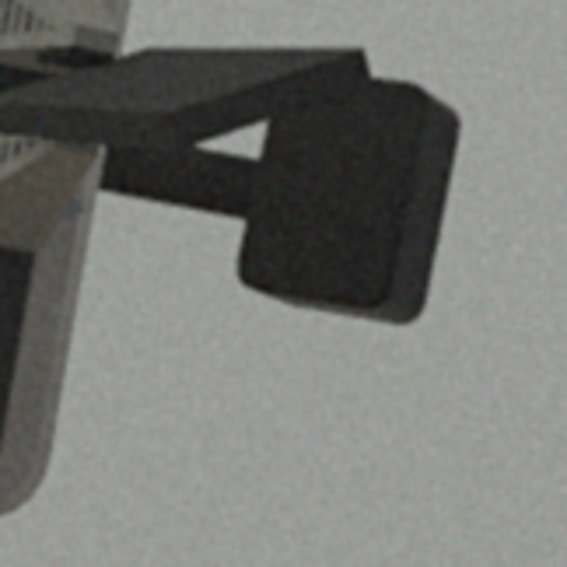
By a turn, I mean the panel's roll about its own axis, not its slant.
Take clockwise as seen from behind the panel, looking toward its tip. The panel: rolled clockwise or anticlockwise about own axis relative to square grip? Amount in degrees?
clockwise, 28 degrees
